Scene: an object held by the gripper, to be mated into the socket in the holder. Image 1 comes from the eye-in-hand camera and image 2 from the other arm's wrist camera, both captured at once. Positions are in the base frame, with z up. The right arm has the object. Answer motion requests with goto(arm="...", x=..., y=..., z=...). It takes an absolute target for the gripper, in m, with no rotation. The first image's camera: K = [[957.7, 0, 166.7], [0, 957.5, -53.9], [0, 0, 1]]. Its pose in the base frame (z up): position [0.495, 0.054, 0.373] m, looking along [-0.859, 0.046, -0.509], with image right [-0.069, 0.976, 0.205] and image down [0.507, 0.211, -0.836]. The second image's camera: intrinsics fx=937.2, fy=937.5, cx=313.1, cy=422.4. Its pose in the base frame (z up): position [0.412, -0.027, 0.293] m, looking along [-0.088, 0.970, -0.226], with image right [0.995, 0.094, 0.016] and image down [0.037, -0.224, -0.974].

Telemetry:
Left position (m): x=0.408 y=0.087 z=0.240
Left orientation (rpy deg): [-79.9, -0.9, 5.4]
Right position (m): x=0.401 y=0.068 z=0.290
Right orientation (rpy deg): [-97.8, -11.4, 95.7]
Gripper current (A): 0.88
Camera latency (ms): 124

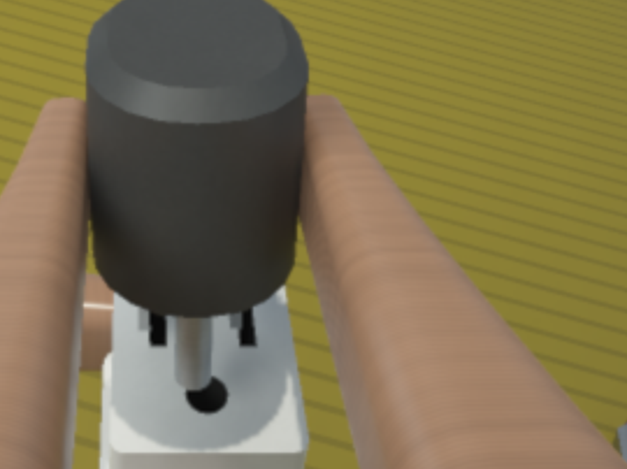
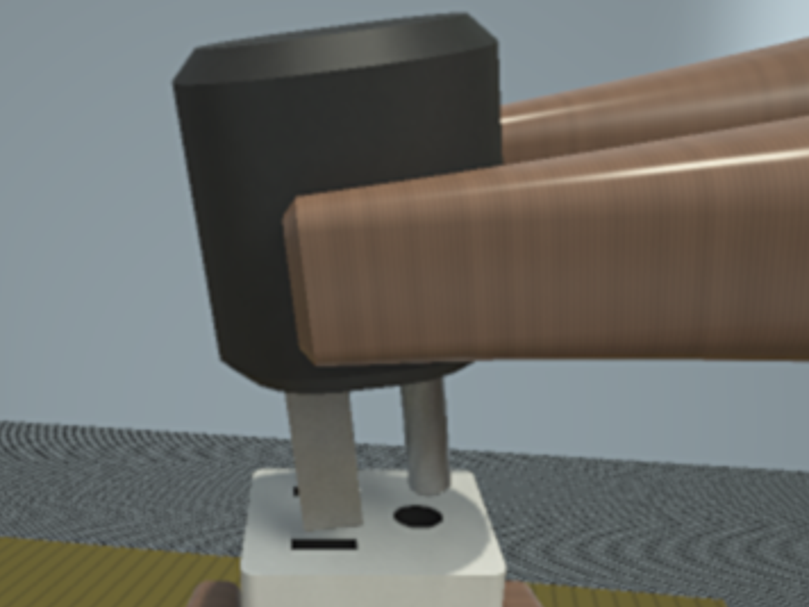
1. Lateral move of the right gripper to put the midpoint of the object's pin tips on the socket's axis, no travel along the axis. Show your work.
Now at x=0.401 y=0.068 z=0.290
Move by x=-0.001 y=0.002 z=0.000
x: 0.401 - 0.001 = 0.400
y: 0.068 + 0.002 = 0.070
z: 0.290 + 0.000 = 0.290
So: goto(arm="right", x=0.400, y=0.070, z=0.290)
